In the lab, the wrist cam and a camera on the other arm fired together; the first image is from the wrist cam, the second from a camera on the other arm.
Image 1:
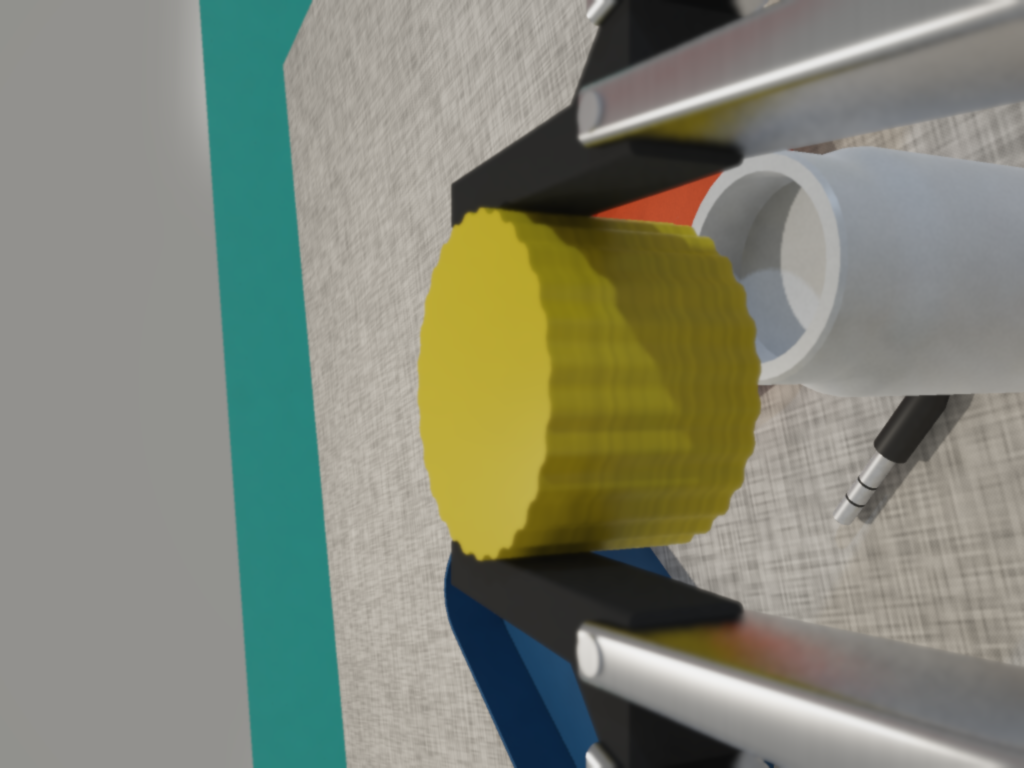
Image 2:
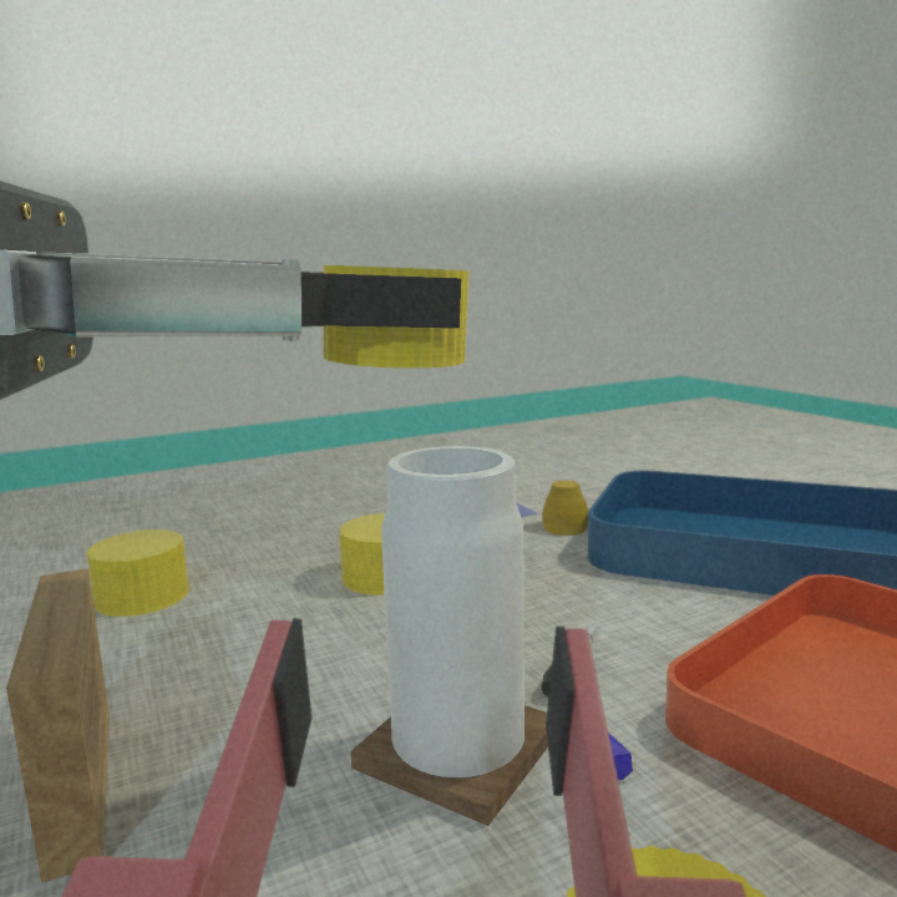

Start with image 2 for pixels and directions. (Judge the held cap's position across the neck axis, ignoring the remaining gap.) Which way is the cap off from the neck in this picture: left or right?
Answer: left
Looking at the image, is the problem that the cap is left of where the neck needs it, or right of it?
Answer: It's left of it.
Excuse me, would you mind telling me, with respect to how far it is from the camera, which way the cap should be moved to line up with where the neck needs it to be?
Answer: Nearer the camera
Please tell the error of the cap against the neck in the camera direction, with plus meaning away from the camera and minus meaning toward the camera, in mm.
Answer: +18.6 mm
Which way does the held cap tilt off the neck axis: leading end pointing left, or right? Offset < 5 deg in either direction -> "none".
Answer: none
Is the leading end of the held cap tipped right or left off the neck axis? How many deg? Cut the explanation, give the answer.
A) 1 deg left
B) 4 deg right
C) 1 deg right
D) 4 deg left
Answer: D
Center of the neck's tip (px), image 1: (753, 268)
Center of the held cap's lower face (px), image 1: (658, 384)
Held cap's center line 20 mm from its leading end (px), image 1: (545, 384)
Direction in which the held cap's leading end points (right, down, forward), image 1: [0.91, 0.00, 0.41]
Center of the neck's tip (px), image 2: (450, 460)
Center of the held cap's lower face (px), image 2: (394, 359)
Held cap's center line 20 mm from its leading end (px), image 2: (395, 302)
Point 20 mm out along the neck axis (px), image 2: (448, 403)
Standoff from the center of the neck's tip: 33.4 mm
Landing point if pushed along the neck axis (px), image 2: (398, 449)
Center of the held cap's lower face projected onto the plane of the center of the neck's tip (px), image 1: (814, 381)
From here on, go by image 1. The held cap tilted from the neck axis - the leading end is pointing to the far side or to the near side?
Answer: Near side
